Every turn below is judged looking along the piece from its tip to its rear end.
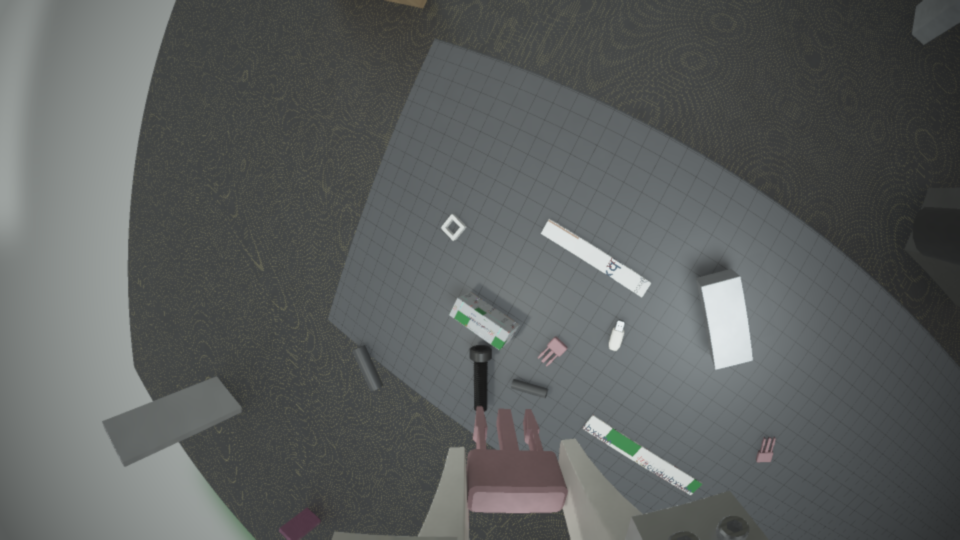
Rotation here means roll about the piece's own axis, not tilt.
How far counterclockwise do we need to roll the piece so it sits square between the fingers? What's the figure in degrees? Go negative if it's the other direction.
-7

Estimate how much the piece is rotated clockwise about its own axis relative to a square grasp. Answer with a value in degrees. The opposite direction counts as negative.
-7
